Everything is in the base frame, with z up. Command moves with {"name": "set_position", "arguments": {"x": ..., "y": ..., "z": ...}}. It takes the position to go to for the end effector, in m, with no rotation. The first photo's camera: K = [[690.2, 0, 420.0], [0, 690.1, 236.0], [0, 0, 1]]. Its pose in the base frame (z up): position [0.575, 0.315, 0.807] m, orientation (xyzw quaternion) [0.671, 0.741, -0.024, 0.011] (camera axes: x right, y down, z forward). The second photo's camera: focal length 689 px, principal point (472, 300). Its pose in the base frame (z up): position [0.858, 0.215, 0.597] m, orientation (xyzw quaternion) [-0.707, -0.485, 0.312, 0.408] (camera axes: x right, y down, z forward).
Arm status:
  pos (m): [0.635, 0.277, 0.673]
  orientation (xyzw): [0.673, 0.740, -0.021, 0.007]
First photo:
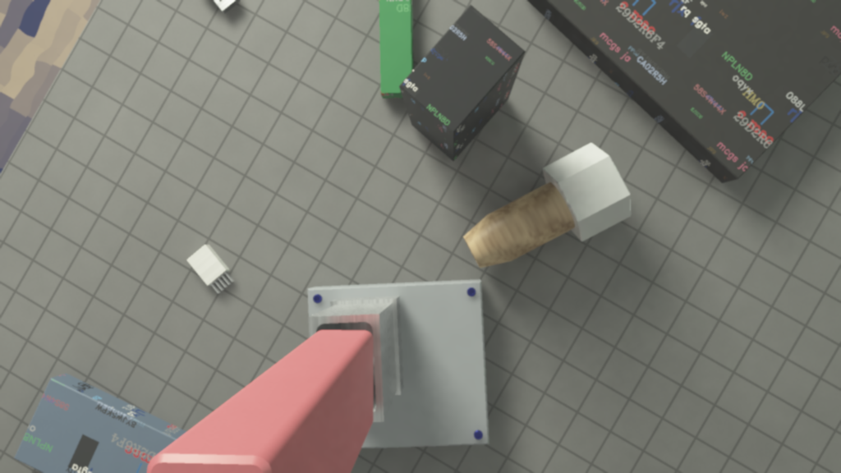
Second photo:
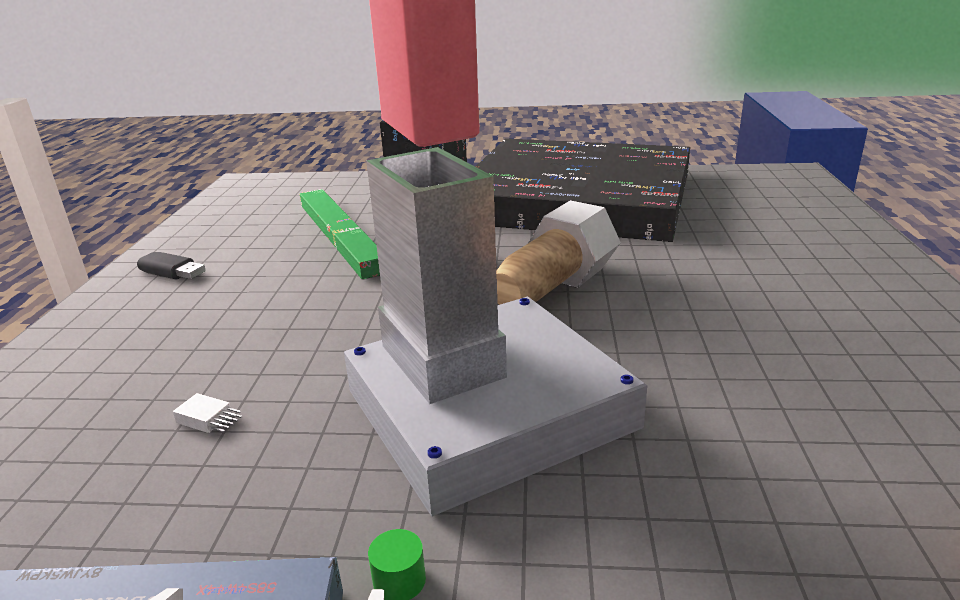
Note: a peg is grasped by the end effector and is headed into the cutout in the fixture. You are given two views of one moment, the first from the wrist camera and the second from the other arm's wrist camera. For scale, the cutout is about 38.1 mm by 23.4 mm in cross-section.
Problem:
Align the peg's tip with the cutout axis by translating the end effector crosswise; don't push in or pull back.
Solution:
{"name": "set_position", "arguments": {"x": 0.634, "y": 0.275, "z": 0.673}}
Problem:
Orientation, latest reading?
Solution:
[0.673, 0.740, -0.021, 0.007]
